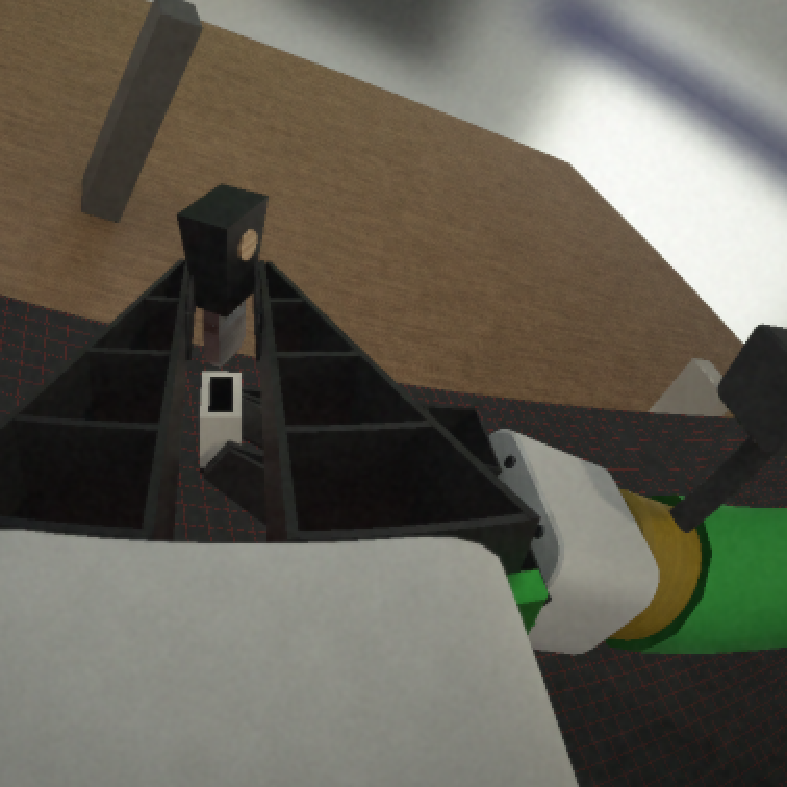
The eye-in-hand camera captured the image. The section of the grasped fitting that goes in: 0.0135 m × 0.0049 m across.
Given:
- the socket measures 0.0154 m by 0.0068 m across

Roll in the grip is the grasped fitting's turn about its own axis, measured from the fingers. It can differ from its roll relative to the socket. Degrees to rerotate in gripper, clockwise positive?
-31°
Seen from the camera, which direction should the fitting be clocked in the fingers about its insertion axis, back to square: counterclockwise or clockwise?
counterclockwise
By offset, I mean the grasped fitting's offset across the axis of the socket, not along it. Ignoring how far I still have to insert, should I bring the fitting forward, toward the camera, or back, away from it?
I should bring it forward.
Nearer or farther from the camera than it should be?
farther
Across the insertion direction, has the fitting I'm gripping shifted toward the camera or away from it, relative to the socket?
It has shifted away from the camera.
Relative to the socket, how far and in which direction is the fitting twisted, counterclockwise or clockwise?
It's twisted 31° clockwise.
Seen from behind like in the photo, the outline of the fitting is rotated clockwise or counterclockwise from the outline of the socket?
clockwise
